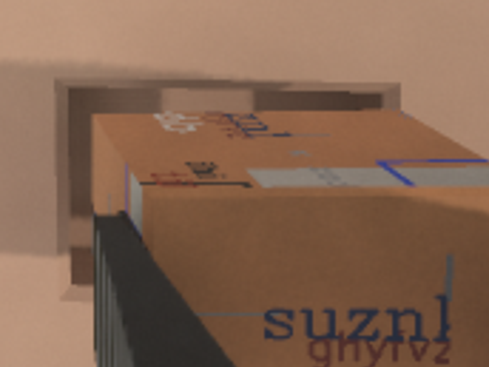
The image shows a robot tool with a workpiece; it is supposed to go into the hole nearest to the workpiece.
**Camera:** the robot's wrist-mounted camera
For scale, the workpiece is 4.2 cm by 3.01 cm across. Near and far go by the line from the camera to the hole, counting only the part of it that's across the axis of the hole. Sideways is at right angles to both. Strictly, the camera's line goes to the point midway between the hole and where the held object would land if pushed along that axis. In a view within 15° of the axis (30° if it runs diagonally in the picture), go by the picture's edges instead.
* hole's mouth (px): (220, 197)
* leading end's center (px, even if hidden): (240, 211)
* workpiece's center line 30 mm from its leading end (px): (324, 306)
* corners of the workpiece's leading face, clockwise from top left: (97, 118), (390, 114), (384, 304), (98, 303)
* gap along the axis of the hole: 0.0125 m
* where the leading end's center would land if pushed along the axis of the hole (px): (227, 181)
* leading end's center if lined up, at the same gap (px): (232, 228)
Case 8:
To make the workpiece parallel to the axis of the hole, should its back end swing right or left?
left
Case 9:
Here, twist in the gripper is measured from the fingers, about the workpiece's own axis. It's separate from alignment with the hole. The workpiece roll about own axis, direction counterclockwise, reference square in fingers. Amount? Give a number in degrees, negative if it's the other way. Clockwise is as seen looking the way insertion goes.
0.0
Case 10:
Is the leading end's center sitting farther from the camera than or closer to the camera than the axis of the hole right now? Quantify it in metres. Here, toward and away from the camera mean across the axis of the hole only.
closer, 0.0021 m
